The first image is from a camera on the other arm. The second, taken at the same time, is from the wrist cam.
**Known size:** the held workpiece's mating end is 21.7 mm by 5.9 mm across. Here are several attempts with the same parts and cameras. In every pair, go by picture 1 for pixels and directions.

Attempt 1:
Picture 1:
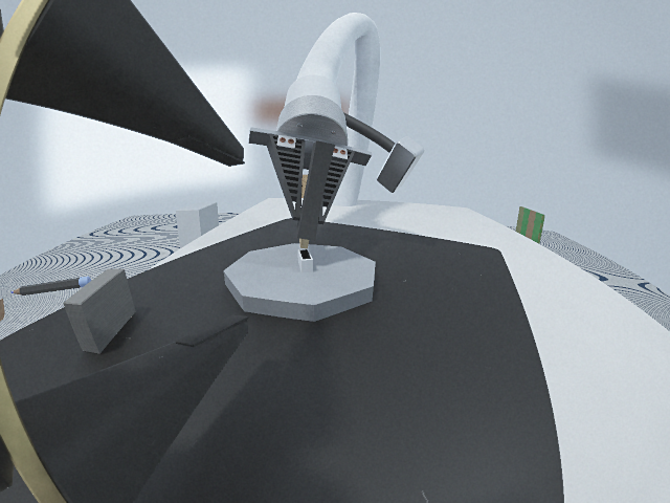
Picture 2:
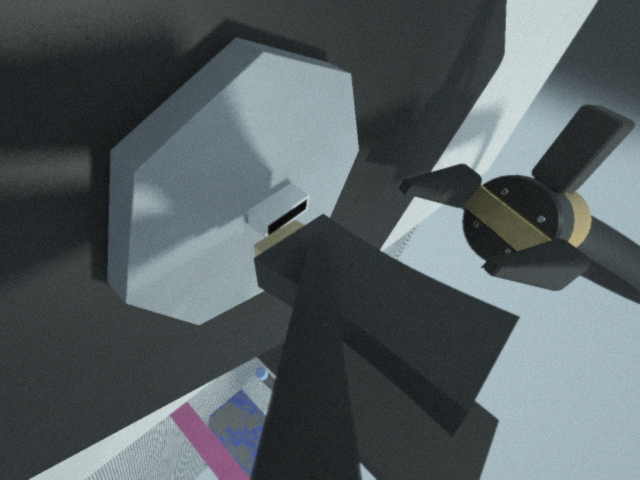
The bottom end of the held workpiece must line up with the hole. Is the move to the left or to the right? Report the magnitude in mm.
right, 1 mm
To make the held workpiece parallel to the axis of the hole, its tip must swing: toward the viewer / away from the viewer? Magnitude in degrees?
away, 1°
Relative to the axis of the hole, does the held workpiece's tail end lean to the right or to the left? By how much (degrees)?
right, 11°
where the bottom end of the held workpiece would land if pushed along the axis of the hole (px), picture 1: (303, 249)
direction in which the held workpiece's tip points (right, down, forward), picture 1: [-0.21, 0.93, 0.31]
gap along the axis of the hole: 4 mm

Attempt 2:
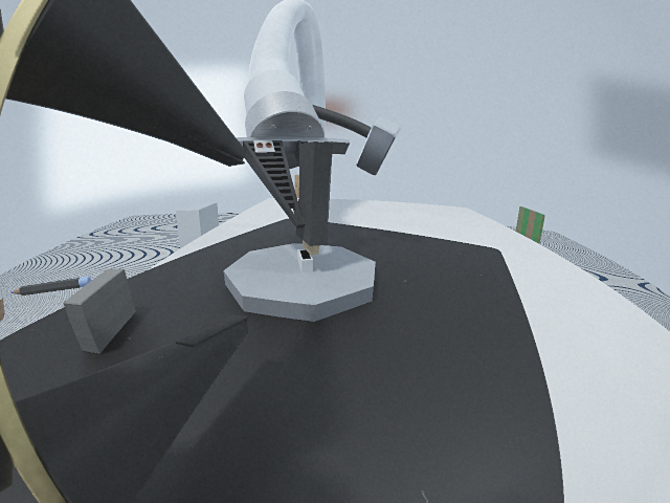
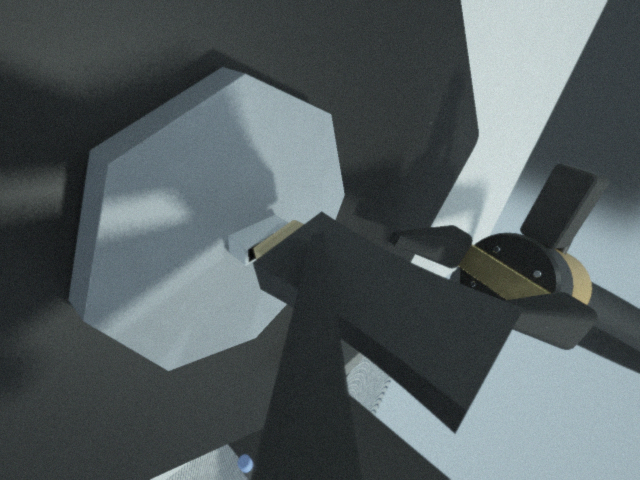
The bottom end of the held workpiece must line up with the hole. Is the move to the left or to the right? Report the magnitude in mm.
left, 4 mm
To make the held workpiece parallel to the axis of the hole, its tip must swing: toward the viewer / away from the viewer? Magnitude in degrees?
away, 1°
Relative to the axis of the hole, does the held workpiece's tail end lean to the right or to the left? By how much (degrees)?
right, 2°
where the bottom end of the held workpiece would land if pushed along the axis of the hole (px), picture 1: (310, 253)
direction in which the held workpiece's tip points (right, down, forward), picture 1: [-0.06, 0.94, 0.34]
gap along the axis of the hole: 3 mm

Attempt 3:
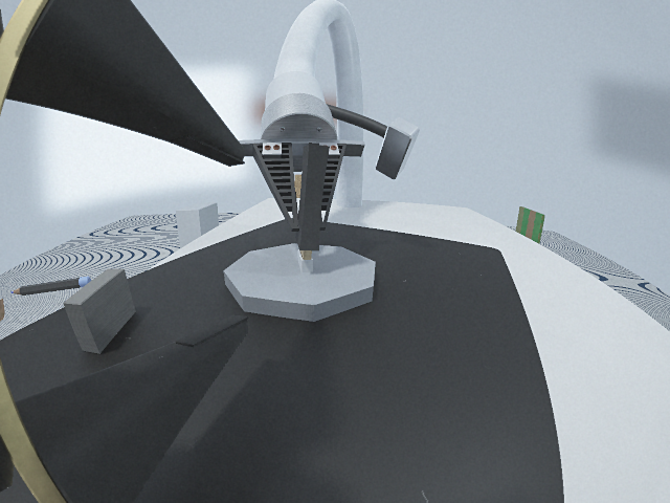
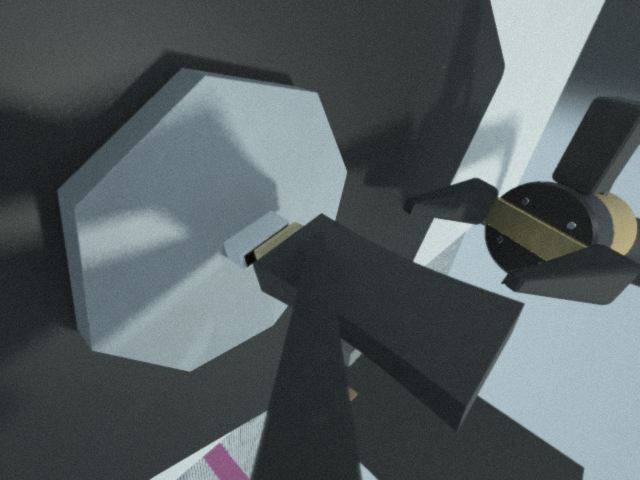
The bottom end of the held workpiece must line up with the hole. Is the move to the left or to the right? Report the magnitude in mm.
0 mm
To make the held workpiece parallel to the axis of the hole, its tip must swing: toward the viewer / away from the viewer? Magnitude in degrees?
away, 1°
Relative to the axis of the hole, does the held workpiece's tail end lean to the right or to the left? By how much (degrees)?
right, 5°
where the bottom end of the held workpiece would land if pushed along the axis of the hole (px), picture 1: (305, 255)
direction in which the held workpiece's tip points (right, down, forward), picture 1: [-0.11, 0.94, 0.33]
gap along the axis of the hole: 0 mm

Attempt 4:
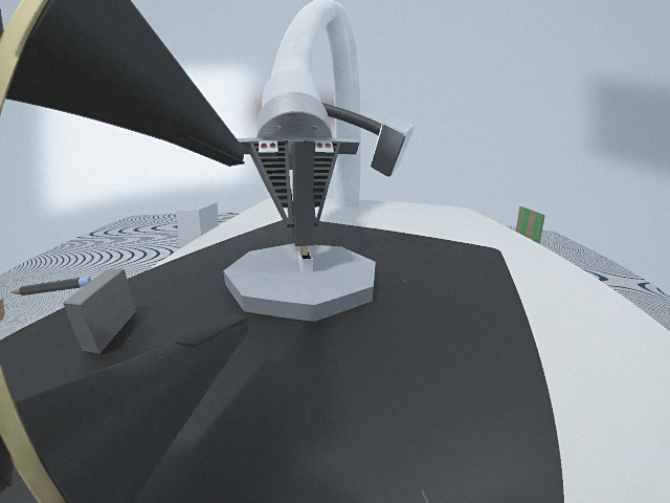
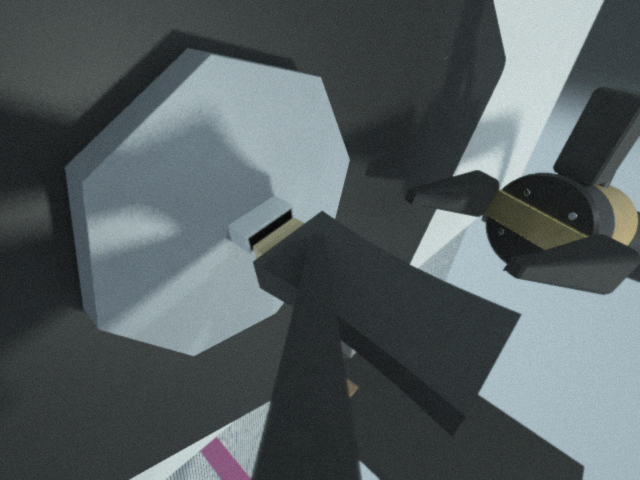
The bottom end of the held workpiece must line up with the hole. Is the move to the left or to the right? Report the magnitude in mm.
right, 2 mm
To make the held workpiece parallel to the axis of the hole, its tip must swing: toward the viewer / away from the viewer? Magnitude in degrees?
0°
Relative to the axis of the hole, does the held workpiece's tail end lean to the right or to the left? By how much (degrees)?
0°
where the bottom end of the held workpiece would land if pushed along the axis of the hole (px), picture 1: (302, 253)
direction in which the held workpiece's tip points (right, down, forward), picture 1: [-0.02, 0.94, 0.35]
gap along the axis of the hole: 3 mm
